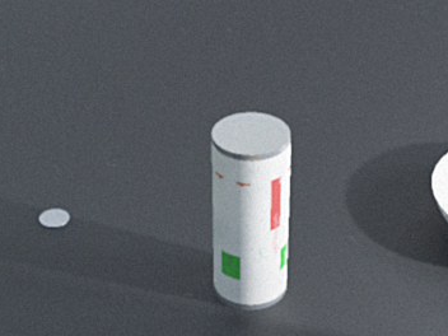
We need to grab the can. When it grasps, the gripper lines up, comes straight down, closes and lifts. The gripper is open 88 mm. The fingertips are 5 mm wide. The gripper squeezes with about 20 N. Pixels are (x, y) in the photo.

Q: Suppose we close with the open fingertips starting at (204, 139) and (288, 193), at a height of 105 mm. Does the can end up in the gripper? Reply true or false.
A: true
